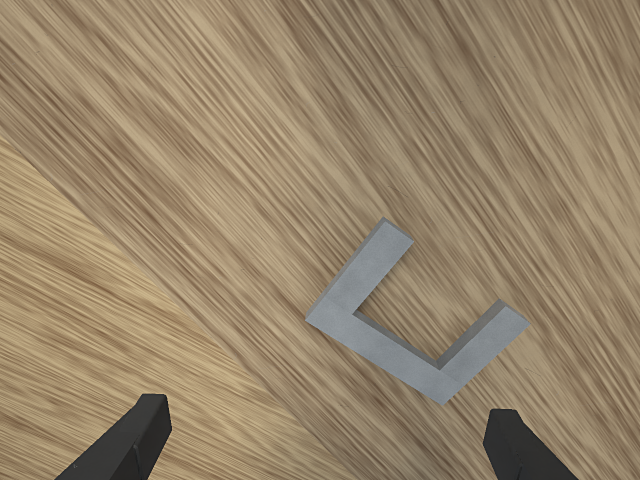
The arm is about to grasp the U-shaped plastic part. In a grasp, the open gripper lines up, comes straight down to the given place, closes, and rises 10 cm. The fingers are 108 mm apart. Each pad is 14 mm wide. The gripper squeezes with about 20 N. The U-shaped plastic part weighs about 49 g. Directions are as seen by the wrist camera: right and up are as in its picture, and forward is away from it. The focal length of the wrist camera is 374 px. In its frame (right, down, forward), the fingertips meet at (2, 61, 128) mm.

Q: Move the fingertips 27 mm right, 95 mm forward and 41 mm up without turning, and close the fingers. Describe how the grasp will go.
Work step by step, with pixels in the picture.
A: Open fingertips: (279, 271) and (460, 276)
Their height above the table: 18 mm
Way in: clear.
Between the pads: nothing. They close 8 mm short of it.
Answer: The fingers miss it, and close on air.

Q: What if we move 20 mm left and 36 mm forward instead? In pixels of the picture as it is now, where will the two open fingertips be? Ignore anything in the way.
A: (157, 375) and (403, 385)

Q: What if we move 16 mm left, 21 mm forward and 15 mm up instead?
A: (151, 350) and (420, 360)

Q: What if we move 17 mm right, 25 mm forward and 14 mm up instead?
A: (236, 351) and (500, 361)

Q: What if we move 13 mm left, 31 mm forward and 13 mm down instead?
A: (169, 409) and (423, 420)
